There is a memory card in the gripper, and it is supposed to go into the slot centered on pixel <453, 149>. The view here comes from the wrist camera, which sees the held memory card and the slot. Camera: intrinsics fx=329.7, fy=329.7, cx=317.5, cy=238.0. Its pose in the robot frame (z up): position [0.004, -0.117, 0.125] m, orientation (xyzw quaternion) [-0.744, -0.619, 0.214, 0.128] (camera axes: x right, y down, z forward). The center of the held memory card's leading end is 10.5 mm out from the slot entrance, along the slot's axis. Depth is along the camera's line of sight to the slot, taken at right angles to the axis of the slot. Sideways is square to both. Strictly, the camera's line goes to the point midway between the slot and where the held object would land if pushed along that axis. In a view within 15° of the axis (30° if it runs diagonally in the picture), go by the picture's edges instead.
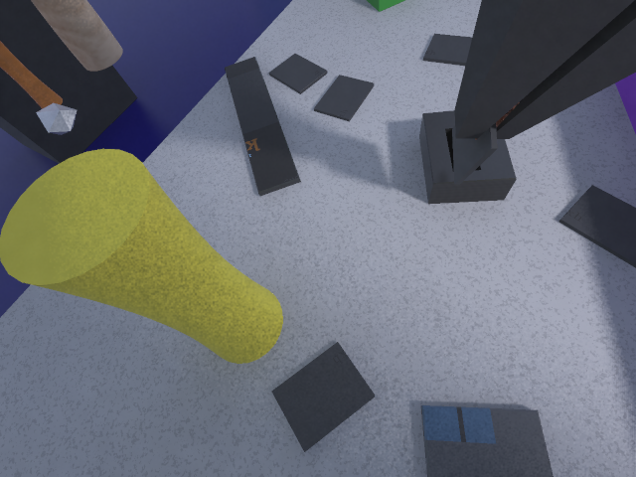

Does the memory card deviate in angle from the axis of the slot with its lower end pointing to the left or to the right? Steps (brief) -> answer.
Lower end at [455, 156]
10 mm back along its center line: [465, 145]
If it were straight, that would be at [461, 139]
The difference has a component of 5.6 px to the right
At about 2.79 px/mm, that's 5.6 / 2.79 = 2.0 mm
Its top leans asin(2.0 / 10) = 12° that way, so its lower end points to the left
Answer: Left
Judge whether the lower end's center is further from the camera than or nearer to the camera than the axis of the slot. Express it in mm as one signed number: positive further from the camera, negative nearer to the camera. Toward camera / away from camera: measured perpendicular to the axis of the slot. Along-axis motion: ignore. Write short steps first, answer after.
Lower end at [455, 156], slot at [453, 149]
Gap along the axis ≈ 10.5 mm
Pushed straight in, it lands at [450, 172]
Its miss has a component of 23.9 px nearer to the camera
Scale that way ≈ 1.78 px/mm
Offset = 23.9 / 1.78 = 13.4 mm
Answer: -13.4
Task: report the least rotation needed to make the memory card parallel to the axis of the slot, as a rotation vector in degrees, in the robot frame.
[3, -17, 0]
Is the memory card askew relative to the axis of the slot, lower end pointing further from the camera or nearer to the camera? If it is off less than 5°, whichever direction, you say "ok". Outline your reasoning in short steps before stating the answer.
Lower end at [455, 156]
10 mm back along its center line: [465, 145]
If it were straight, that would be at [461, 139]
The difference has a component of 4.5 px nearer to the camera
At about 2.02 px/mm, that's 4.5 / 2.02 = 2.2 mm
Its top leans asin(2.2 / 10) = 13° that way, so its lower end points further from the camera
Answer: Further
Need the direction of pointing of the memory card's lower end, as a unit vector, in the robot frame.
[-0.30, -0.06, -0.95]
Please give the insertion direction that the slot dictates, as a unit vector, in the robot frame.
[0.00, 0.00, -1.00]
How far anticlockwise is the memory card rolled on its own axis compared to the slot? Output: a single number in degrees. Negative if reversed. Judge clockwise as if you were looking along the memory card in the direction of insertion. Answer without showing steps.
-2
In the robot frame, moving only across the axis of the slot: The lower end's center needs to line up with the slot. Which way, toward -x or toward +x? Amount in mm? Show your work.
Move to the right ≈ -1.9 mm, along [0.51, 0.86, 0.00]
Move further from the camera ≈ 13.4 mm, along [-0.86, 0.51, 0.00]
x: -1.9 × 0.51 + 13.4 × -0.86 = -12.5 mm
Answer: -x, 12.5 mm
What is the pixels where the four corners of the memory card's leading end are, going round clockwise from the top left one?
[451, 129], [457, 129], [459, 184], [454, 184]
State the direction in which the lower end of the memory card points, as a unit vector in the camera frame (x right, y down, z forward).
[0.05, 0.19, 0.98]
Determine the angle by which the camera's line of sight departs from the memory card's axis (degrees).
31°
